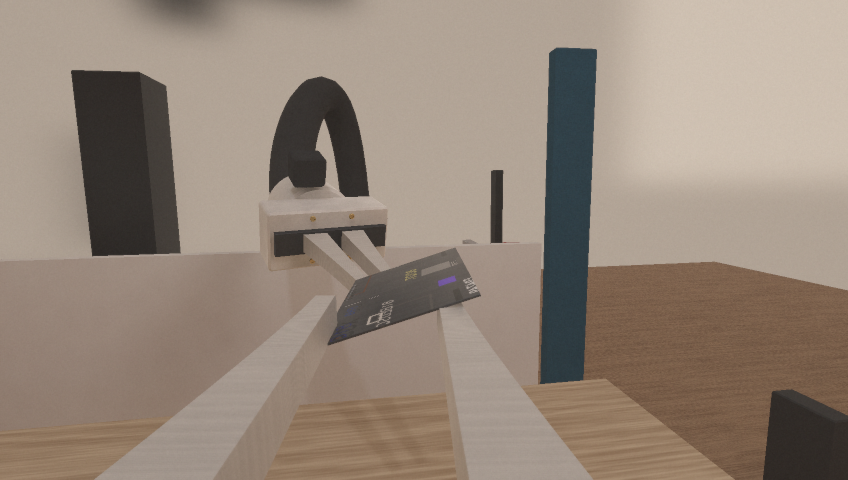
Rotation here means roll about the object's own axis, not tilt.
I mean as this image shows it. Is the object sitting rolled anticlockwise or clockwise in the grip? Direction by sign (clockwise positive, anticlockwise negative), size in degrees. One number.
-18
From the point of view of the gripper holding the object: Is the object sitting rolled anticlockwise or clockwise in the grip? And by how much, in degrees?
18° anticlockwise
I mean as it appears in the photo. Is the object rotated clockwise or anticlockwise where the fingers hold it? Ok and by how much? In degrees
18° anticlockwise
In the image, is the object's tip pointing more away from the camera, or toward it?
away
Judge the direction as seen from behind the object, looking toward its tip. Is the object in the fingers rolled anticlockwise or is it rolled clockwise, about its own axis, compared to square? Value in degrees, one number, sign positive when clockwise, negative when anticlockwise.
-18
